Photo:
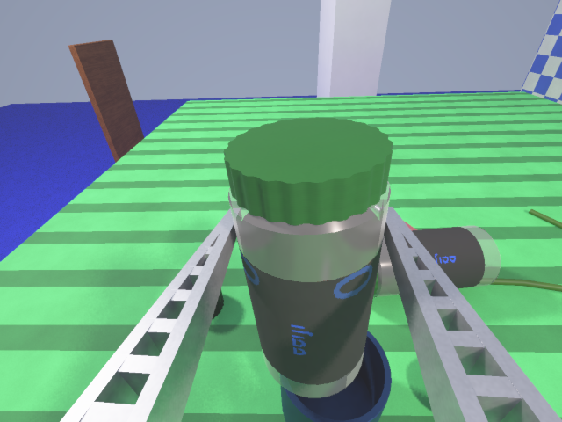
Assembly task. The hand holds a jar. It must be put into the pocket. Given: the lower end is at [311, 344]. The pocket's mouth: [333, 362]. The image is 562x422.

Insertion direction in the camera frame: [0.03, 0.82, 0.57]
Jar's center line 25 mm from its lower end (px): [310, 315]

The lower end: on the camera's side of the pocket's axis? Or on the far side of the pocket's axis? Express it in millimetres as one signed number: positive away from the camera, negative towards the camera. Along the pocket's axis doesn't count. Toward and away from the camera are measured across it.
+0.3
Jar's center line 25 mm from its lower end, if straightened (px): [313, 315]

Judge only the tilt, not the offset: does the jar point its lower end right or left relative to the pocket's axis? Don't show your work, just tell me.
Right

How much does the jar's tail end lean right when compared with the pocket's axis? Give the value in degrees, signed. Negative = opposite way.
-3
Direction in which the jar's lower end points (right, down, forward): [0.08, 0.82, 0.57]
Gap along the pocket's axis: 12.9 mm
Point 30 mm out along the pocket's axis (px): [338, 330]
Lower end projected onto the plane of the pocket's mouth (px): [311, 357]
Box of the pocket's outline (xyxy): [285, 319, 384, 420]
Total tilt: 3°
